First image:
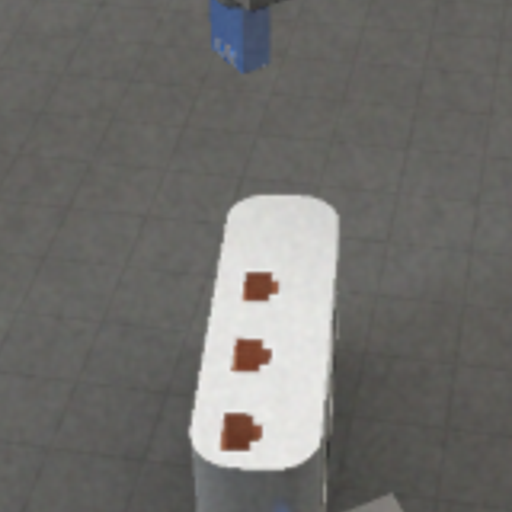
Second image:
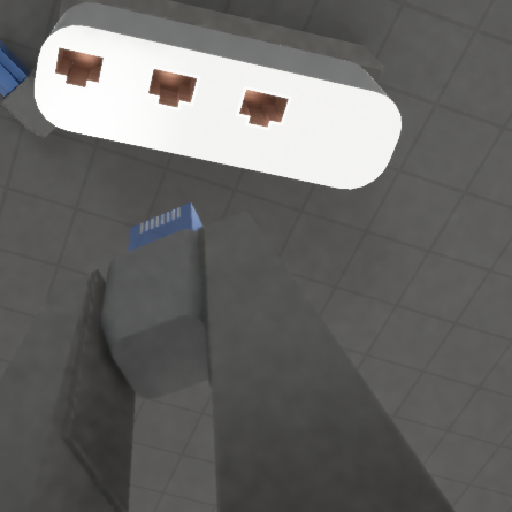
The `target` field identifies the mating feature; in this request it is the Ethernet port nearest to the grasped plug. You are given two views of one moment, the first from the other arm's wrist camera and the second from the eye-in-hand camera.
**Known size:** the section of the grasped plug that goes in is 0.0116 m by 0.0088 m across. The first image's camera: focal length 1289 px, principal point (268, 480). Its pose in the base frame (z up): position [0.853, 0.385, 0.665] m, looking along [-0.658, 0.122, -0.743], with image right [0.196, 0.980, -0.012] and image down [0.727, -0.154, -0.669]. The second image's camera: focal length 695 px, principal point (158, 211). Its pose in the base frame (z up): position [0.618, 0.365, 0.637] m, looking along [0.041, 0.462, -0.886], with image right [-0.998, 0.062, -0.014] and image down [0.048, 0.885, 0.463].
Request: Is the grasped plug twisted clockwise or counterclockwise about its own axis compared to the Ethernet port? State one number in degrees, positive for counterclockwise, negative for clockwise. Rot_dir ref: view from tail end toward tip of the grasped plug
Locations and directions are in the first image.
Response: 38
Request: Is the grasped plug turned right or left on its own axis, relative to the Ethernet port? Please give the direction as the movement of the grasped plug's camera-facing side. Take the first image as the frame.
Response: Right
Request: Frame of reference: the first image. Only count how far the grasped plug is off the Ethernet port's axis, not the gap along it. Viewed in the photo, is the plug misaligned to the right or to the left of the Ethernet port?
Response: Right
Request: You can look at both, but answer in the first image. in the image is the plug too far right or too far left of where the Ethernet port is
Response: too far right
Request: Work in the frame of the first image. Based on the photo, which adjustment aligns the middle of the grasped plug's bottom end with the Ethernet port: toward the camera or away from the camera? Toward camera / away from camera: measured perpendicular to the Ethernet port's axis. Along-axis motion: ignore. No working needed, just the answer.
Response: Away
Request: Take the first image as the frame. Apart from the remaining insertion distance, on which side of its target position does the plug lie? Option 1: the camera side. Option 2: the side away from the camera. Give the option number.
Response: 1
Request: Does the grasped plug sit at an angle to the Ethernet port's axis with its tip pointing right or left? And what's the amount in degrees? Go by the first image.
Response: 0°
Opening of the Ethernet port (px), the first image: (247, 355)
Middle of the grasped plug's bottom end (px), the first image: (241, 57)
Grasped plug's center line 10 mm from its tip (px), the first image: (239, 10)
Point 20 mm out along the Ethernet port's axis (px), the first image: (245, 292)
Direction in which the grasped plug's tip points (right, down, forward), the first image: [0.01, 0.67, 0.74]
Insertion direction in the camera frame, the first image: [0.01, 0.67, 0.74]
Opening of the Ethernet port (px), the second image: (172, 85)
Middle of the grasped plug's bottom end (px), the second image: (168, 229)
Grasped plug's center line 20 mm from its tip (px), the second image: (168, 294)
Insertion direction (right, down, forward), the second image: [0.01, -0.46, 0.89]
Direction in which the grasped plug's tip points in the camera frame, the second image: [0.01, -0.46, 0.89]
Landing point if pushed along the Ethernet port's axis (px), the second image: (169, 87)
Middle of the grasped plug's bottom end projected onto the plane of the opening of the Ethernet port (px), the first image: (250, 357)
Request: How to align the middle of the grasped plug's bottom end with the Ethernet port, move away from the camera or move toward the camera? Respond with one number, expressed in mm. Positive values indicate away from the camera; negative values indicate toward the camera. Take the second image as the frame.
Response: -0.5
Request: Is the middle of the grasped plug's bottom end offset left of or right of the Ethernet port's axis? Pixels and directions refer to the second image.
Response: Left
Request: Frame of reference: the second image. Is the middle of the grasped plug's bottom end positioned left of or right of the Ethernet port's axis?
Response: Left
